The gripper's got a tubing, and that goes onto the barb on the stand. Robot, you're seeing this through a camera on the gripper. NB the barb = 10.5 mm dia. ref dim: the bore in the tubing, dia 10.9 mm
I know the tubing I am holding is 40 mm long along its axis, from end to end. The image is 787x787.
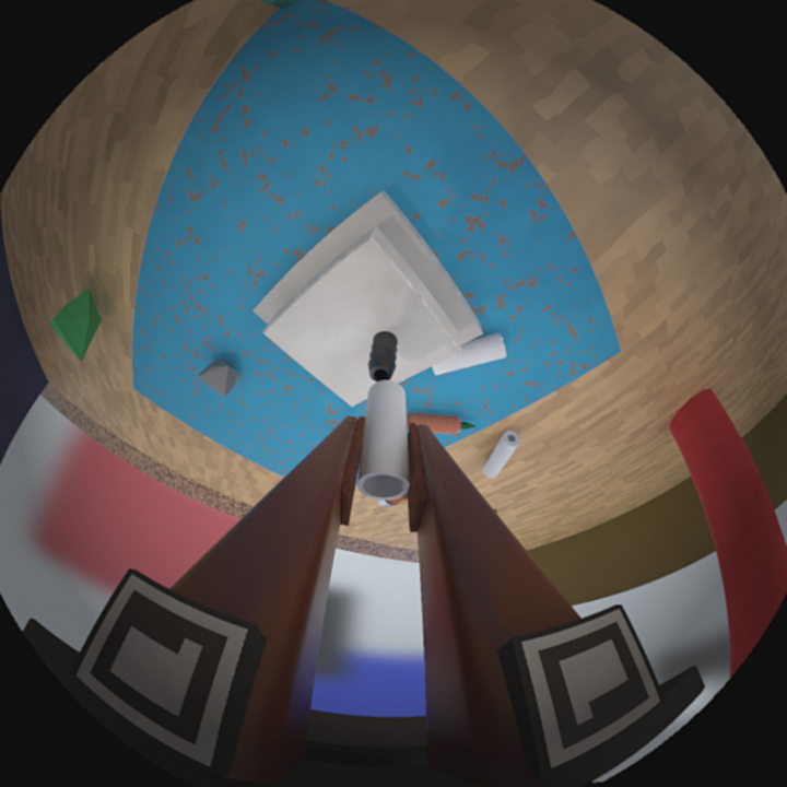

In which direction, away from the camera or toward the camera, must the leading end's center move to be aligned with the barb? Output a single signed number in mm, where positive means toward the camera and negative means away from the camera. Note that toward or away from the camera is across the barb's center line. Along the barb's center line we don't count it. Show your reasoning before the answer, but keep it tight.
Leading end at (386, 395), barb at (380, 374)
Gap along the axis ≈ 2.9 mm
Pushed straight on, it lands at (387, 389)
Its miss has a component of 14.2 px away from the camera
Scale that way ≈ 1.96 px/mm
Offset = 14.2 / 1.96 = 7.2 mm
Answer: 7.2
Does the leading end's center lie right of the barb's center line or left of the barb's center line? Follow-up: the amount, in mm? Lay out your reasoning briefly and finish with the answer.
Leading end at (386, 395), barb at (380, 374)
Gap along the axis ≈ 2.9 mm
Pushed straight on, it lands at (387, 389)
Its miss has a component of 8.0 px right
Scale that way ≈ 2.74 px/mm
Offset = 8.0 / 2.74 = 2.9 mm
Answer: right, 2.9 mm
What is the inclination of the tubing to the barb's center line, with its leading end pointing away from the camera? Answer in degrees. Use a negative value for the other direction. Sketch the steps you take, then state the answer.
Leading end at (386, 395)
30 mm back along its center line: (384, 458)
If it were straight, that would be at (379, 468)
The difference has a component of 8.6 px toward the camera
At about 1.62 px/mm, that's 8.6 / 1.62 = 5.3 mm
Its back end leans asin(5.3 / 30) = 10° that way, so its leading end points away from the camera
Answer: 10
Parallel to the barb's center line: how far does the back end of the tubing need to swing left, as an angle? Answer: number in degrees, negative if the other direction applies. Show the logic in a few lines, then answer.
Leading end at (386, 395)
30 mm back along its center line: (384, 458)
If it were straight, that would be at (379, 468)
The difference has a component of 3.6 px right
At about 3.43 px/mm, that's 3.6 / 3.43 = 1.0 mm
Its back end leans asin(1.0 / 30) = 2° that way, so its leading end points left
Answer: 2
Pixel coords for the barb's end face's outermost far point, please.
(379, 382)
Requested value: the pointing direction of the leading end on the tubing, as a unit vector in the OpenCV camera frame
[0.00, -0.60, 0.80]
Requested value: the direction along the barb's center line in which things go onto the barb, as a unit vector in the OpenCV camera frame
[0.06, -0.72, 0.69]
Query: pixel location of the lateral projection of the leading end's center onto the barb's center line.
(380, 380)
